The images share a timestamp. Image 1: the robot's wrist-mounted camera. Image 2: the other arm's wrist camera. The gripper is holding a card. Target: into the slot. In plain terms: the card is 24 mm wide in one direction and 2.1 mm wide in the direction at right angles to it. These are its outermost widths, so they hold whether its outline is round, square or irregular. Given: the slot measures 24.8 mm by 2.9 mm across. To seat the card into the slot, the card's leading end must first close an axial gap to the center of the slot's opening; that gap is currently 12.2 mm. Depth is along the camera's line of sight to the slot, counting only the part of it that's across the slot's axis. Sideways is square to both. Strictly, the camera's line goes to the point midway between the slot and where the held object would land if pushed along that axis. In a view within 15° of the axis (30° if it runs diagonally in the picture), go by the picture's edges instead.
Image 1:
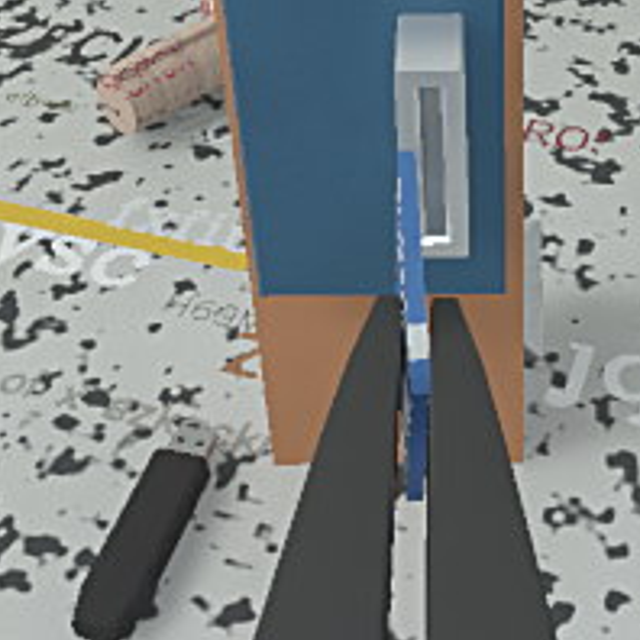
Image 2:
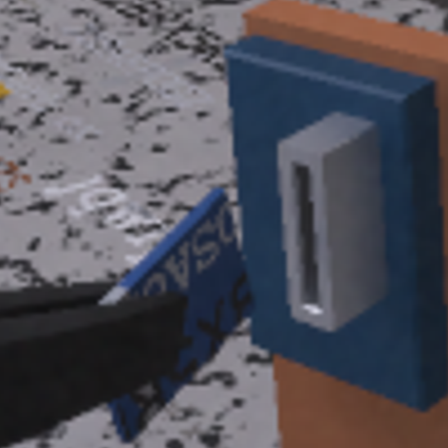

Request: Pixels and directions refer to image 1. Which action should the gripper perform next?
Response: Tilt the card's back end 4° left and 14° to the near side, pivoting on its leading end. Turn it 4° counterclockwise, as seen from its back end. Move the card 0.3 cm right and 0.3 cm to the far side. Then push it straight in.
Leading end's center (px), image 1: (404, 211)
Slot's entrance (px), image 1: (432, 167)
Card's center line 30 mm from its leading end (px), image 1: (416, 433)
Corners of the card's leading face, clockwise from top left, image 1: (397, 149), (415, 149), (410, 266), (394, 267)
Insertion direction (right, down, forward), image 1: [0.03, -0.51, 0.86]
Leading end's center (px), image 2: (236, 248)
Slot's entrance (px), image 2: (305, 238)
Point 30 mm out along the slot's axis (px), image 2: (172, 318)
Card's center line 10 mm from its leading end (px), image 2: (197, 289)
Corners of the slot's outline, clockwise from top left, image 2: (293, 164), (307, 168), (318, 310), (304, 305)
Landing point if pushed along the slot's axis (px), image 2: (288, 217)
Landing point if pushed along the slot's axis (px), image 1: (407, 151)

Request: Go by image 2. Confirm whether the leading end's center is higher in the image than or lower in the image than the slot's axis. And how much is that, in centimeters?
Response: Higher, 0.4 cm
